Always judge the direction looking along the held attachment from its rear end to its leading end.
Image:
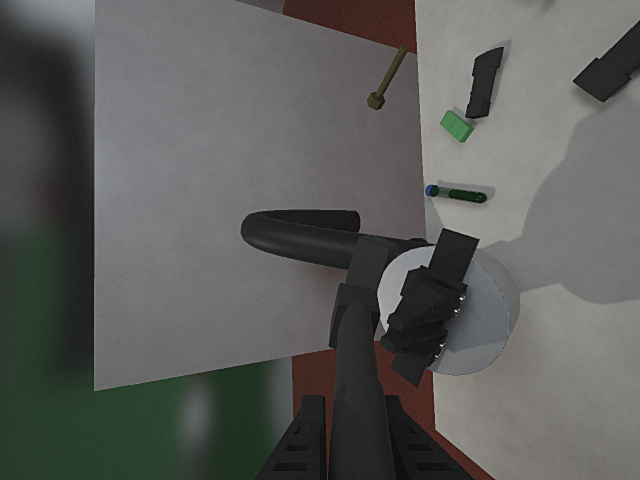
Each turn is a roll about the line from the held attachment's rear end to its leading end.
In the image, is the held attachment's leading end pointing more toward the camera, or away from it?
away
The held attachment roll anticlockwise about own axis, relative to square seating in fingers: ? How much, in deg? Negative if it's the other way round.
-9.2
